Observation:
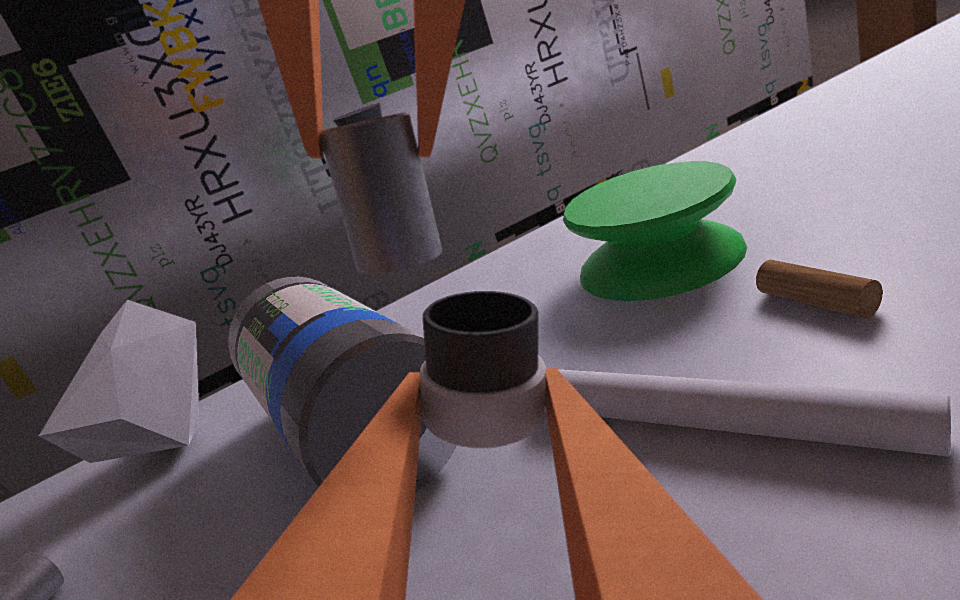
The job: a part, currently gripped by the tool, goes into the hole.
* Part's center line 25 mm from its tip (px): (366,131)
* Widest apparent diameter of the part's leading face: 87 px
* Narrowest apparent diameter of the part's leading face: 18 px
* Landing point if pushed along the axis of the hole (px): (405,316)
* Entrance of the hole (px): (480,310)
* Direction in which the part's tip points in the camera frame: [0.21, 0.93, 0.30]
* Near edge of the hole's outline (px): (484,332)
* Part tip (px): (400,260)

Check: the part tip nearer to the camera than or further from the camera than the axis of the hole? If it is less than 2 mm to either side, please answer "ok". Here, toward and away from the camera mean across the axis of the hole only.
ok

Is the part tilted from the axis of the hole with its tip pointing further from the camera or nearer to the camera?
Nearer

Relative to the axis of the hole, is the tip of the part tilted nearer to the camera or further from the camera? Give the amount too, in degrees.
Nearer, 5°
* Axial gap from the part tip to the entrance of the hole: 0.0120 m

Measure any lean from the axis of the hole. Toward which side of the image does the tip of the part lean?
Right

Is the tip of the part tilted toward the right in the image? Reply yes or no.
yes
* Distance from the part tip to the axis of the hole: 0.0154 m
